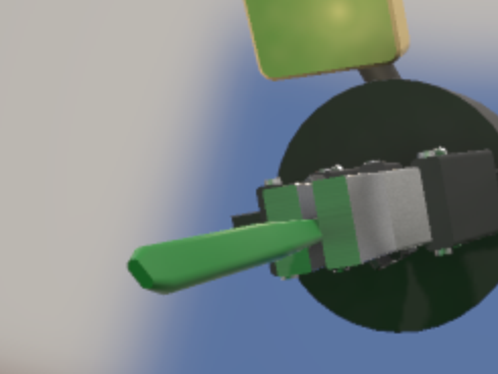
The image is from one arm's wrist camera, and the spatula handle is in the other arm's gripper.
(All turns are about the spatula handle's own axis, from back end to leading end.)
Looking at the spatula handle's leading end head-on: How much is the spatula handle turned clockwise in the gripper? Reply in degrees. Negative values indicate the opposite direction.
-30
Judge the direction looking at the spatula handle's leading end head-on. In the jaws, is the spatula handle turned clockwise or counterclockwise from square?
Counterclockwise
